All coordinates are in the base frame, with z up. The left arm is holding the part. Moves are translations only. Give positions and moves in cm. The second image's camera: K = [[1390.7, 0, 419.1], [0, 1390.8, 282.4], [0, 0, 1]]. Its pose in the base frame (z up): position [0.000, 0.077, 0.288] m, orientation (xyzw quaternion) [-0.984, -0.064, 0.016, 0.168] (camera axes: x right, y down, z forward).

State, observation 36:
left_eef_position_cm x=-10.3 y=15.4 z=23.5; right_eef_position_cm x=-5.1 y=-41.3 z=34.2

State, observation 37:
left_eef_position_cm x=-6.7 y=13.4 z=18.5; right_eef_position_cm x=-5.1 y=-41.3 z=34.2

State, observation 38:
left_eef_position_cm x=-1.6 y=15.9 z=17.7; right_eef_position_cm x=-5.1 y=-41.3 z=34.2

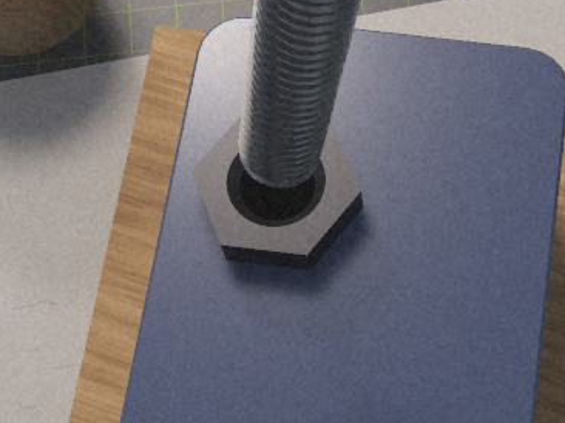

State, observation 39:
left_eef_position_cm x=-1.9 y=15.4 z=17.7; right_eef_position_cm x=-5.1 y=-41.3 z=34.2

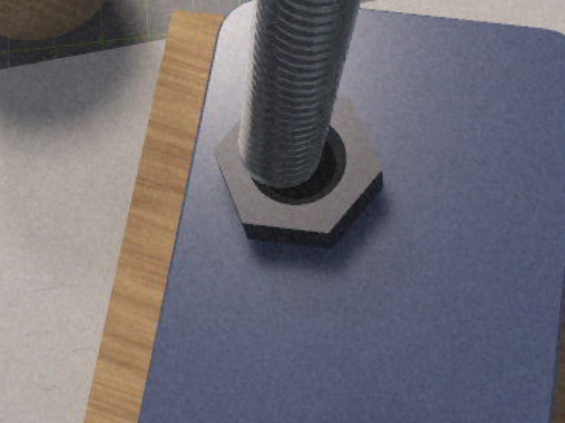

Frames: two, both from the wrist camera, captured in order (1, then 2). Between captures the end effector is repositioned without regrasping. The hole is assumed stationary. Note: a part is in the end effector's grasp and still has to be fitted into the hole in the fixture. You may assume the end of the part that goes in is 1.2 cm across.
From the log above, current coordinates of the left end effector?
x=-1.9 y=15.4 z=17.7
